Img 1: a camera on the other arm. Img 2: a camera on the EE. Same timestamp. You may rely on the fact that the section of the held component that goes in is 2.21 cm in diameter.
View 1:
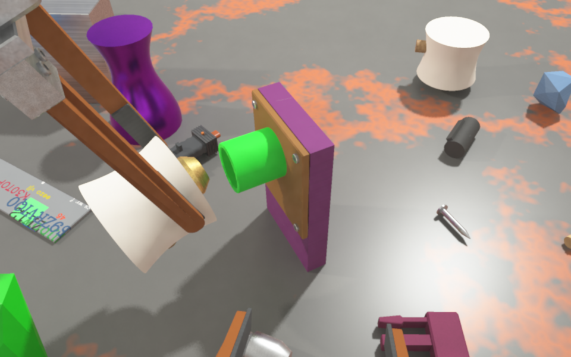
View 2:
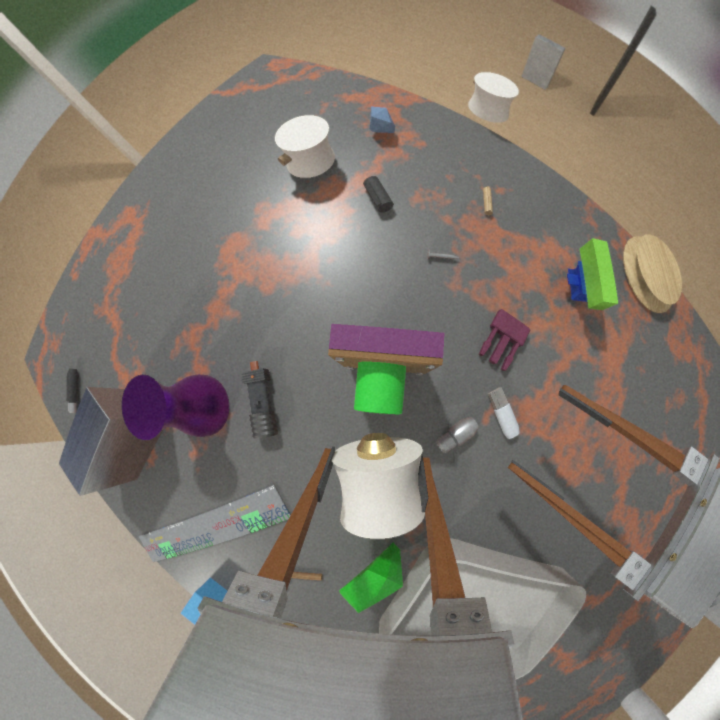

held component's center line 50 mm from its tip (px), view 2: (382, 512)
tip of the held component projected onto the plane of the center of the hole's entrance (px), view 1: (226, 159)
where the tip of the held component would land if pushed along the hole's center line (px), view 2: (377, 412)

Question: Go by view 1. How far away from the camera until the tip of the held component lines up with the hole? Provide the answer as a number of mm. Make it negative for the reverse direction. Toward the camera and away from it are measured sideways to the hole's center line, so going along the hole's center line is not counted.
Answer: 4.4
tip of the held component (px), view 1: (201, 168)

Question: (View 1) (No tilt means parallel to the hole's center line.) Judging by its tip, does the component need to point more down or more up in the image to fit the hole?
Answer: down
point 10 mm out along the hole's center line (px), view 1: (210, 175)
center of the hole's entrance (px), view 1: (228, 168)
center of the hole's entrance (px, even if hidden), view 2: (377, 411)
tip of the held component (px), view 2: (375, 436)
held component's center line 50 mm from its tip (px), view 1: (115, 228)
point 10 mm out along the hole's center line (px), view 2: (376, 428)

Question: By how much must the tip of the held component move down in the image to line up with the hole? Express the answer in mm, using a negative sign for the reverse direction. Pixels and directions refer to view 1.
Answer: 4.7

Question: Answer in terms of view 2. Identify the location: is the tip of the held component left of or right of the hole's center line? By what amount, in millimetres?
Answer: left, 0.2 mm
